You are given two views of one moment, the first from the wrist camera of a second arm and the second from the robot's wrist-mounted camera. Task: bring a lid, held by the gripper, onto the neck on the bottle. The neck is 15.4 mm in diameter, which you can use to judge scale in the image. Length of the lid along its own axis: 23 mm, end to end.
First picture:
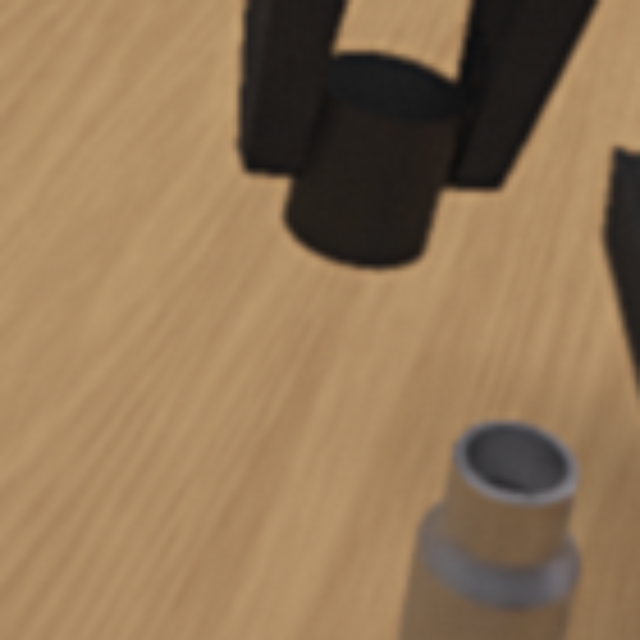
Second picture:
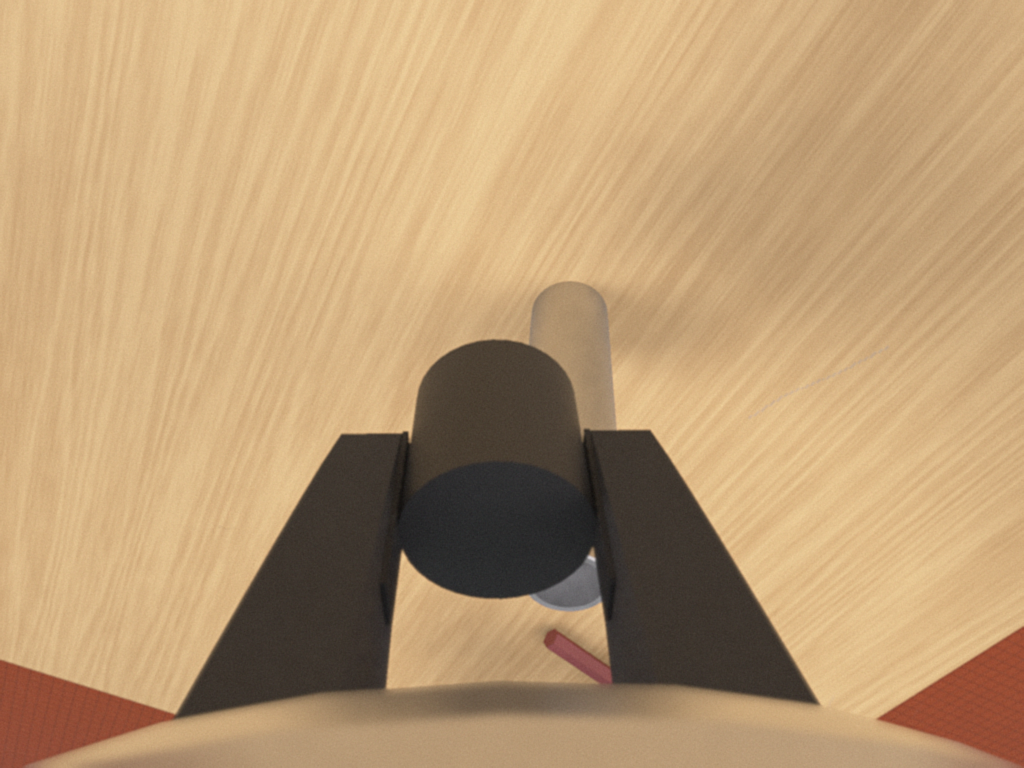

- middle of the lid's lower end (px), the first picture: (354, 230)
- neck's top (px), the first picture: (516, 459)
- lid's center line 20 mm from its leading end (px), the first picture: (386, 103)
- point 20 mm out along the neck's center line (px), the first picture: (544, 322)
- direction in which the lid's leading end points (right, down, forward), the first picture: [-0.20, 0.89, 0.41]
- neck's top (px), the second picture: (567, 583)
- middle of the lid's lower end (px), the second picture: (496, 405)
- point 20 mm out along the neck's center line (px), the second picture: (566, 692)
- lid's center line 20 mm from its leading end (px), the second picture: (497, 516)
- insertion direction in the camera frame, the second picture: [0.07, -0.58, 0.81]
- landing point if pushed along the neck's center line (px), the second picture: (499, 379)
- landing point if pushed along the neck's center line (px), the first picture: (349, 265)
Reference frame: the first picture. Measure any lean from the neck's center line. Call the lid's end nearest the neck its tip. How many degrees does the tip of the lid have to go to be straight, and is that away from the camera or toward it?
2°, away from the camera
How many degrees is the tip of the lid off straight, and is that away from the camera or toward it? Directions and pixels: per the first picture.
2°, toward the camera
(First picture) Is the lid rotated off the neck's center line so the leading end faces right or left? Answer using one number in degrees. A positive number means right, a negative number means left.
-5
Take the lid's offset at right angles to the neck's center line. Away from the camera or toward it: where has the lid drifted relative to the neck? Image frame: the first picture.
Away from it
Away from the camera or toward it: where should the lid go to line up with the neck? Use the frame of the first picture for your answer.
Toward it
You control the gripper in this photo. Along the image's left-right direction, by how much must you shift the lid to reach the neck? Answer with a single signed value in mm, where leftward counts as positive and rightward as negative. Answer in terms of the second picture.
-12.0 mm
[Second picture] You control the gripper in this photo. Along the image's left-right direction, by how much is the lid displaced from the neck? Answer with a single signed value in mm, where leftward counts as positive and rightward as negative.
+12.0 mm
